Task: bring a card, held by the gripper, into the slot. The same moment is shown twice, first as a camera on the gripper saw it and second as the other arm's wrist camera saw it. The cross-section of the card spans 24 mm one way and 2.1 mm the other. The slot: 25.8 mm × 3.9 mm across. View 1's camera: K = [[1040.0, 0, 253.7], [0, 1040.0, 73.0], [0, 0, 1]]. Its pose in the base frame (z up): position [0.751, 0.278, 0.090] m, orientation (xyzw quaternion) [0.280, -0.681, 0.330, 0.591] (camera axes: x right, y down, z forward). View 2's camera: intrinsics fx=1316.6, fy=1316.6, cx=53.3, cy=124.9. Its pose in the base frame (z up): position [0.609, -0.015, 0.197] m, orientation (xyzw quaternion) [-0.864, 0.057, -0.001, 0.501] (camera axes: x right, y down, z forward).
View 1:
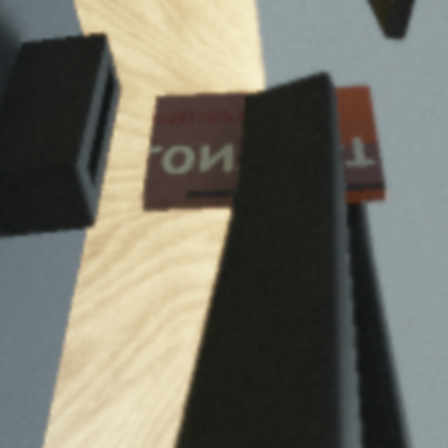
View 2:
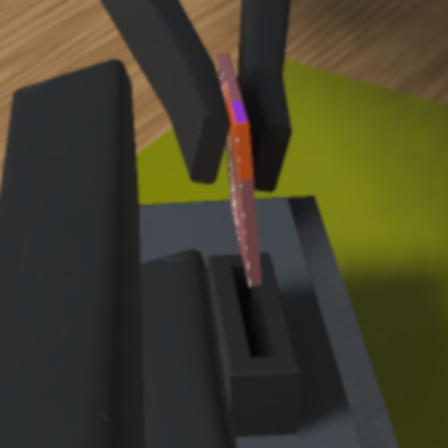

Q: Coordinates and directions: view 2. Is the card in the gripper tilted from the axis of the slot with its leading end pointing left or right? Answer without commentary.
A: Right
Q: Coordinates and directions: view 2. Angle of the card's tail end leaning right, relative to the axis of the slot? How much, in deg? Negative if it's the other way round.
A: -5
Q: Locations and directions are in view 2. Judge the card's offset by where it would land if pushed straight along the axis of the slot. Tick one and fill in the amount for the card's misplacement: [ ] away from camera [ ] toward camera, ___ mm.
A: Away from camera, 8 mm
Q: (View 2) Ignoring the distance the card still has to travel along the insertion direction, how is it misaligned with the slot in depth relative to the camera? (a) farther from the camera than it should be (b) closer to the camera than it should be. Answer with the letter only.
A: a
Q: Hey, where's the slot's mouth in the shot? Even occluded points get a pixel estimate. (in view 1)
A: [102, 122]
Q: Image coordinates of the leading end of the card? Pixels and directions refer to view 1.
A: [149, 150]
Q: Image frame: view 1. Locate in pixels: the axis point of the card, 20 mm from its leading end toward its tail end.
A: [291, 143]
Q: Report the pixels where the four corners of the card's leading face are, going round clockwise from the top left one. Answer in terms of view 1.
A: [155, 95], [157, 106], [142, 212], [140, 200]
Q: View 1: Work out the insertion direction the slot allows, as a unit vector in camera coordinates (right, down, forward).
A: [-0.99, 0.12, 0.08]
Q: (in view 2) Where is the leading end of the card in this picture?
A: [245, 245]
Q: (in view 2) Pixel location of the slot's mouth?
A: [251, 308]
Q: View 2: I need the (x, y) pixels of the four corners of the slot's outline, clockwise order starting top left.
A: [230, 265], [252, 264], [274, 356], [250, 358]
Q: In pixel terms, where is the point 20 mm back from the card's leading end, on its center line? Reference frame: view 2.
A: [237, 148]
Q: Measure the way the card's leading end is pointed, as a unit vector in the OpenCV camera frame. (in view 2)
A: [0.14, 0.86, 0.50]
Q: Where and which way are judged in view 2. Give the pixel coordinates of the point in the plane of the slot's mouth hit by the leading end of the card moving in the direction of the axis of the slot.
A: [245, 281]
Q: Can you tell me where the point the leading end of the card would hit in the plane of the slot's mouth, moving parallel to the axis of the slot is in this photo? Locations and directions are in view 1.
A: [95, 156]
